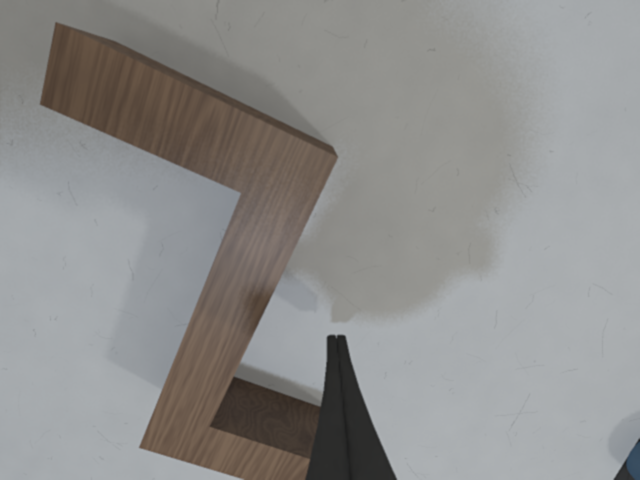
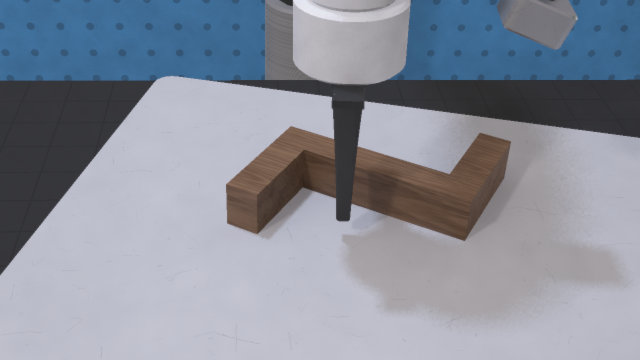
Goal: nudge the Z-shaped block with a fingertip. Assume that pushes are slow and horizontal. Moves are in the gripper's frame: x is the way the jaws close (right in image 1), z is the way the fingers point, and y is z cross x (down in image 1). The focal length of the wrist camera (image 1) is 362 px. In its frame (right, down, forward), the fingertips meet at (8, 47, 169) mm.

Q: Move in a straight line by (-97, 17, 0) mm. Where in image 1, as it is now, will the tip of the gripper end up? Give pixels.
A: (134, 373)

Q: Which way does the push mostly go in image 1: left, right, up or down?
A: left

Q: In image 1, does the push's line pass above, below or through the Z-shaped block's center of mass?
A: Below it

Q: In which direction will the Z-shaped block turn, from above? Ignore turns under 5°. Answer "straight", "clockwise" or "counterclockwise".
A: clockwise
